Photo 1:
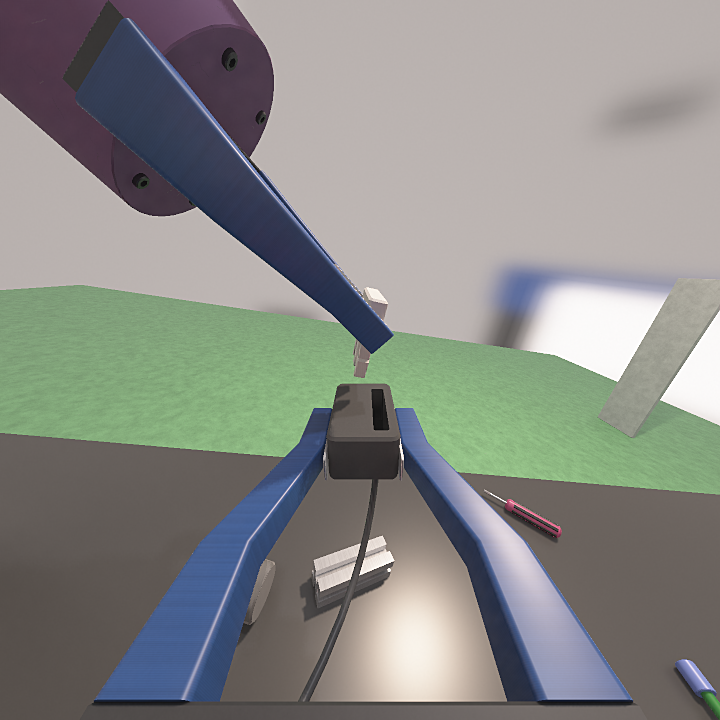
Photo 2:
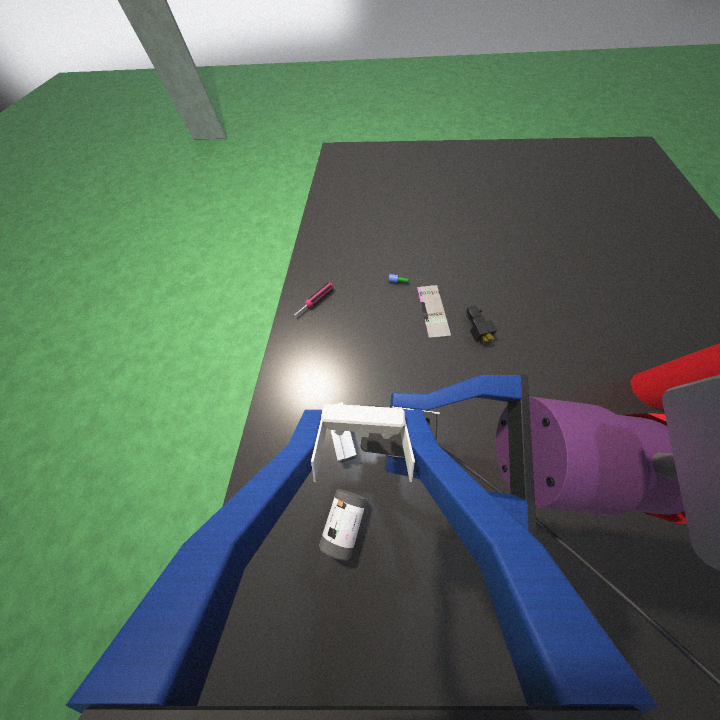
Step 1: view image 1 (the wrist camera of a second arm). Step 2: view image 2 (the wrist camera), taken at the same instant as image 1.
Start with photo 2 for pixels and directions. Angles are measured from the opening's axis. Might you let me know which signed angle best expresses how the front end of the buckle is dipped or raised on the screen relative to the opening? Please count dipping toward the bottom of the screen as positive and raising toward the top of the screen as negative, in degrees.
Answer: +13°

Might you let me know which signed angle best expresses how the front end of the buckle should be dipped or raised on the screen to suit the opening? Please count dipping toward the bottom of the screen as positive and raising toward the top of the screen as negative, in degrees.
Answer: -13°

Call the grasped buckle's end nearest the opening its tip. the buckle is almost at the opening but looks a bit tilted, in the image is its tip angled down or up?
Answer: its tip is angled down.

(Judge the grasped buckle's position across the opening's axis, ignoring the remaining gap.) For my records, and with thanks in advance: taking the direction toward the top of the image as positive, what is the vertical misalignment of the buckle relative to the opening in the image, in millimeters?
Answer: -7.4 mm

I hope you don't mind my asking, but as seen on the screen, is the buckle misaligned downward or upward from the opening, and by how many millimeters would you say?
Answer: Downward, 7.4 mm

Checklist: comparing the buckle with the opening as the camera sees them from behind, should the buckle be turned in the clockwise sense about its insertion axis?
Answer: Yes

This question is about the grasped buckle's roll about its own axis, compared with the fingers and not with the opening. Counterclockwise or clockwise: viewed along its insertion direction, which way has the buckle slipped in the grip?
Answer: It has slipped clockwise in the grip.

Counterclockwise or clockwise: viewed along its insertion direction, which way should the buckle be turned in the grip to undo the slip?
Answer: It should be turned counterclockwise in the grip.

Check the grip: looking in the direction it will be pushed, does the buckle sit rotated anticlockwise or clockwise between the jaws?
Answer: It sits rotated clockwise between the jaws.

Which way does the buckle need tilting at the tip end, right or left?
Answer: Right

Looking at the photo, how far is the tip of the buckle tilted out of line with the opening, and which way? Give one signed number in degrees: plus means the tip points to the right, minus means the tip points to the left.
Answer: -3°

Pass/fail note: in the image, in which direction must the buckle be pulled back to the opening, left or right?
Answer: Right

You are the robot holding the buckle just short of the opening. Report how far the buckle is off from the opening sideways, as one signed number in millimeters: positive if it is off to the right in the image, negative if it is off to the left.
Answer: -25.0 mm
